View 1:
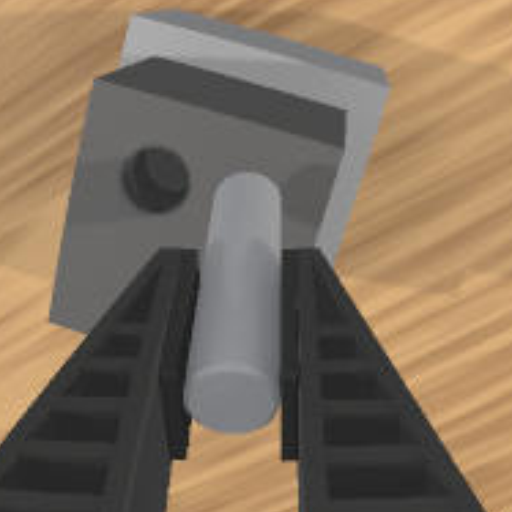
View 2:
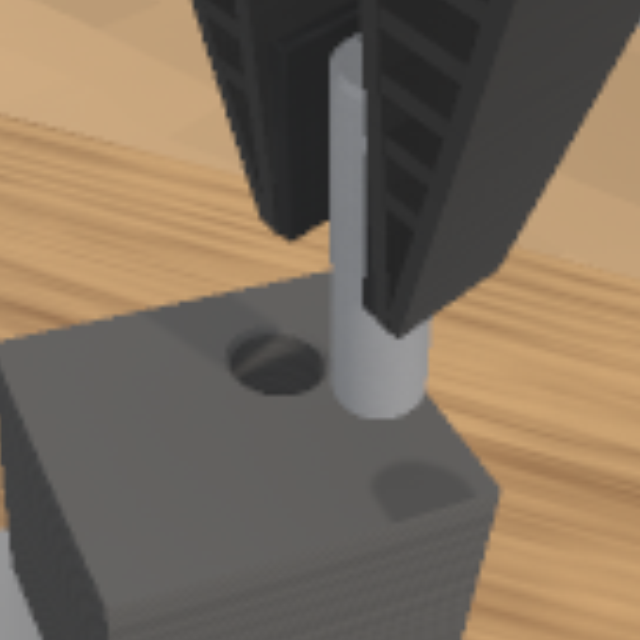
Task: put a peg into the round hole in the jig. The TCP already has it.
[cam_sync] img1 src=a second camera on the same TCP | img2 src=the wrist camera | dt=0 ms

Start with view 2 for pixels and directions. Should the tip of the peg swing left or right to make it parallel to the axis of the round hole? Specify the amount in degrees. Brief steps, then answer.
Tip at (379,384)
10 mm back along its center line: (380,335)
If it were straight, that would be at (389,323)
The difference has a component of 7.2 px left
At about 8.24 px/mm, that's 7.2 / 8.24 = 0.9 mm
Its rear end leans asin(0.9 / 10) = 5° that way, so its tip points right
Final answer: Left, 5°
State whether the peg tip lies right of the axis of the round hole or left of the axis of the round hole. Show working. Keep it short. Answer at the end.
Tip at (379,384), round hole at (278,360)
Gap along the axis ≈ 9.8 mm
Pushed straight in, it lands at (370,440)
Its miss has a component of 101.3 px right
Scale that way ≈ 7.4 px/mm
Offset = 101.3 / 7.4 = 13.7 mm
Final answer: Right
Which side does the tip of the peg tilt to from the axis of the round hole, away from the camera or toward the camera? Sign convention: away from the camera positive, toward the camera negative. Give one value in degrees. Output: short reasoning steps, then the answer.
Tip at (379,384)
10 mm back along its center line: (380,335)
If it were straight, that would be at (389,323)
The difference has a component of 11.0 px toward the camera
At about 5.14 px/mm, that's 11.0 / 5.14 = 2.1 mm
Its rear end leans asin(2.1 / 10) = 12° that way, so its tip points away from the camera
Final answer: 12
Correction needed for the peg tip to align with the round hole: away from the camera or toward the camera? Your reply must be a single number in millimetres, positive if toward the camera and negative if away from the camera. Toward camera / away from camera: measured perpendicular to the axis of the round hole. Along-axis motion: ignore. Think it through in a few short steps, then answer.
View 2: tip at (379,384), round hole at (278,360)
View 1: tip at (247,200), round hole at (155,181)
Let g be the gap along the axis, d the offset away from view 2's camera, and s the offset to the right in view 2
s ≈ 13.7 mm
In view 2 it looks -1.9 mm out along the axis: 0.76 g + 0.65 d - 0.03 s = -1.9
In view 1 it looks 14.0 mm across the axis (down is positive): -1.0 d + 0.01 s = 14.0
Solving: g = 9.9 mm, d = -13.9 mm
Final answer: -13.9
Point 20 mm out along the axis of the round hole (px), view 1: (126,211)
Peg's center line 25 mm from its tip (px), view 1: (241,278)
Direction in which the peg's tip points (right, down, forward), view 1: [-0.03, -0.54, 0.84]
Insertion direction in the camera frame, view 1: [0.05, -0.35, 0.94]
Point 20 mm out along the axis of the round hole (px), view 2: (289,243)
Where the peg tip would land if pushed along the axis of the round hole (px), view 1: (254,186)
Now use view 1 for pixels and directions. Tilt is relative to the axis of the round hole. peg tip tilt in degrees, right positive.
-5
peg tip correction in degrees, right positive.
5
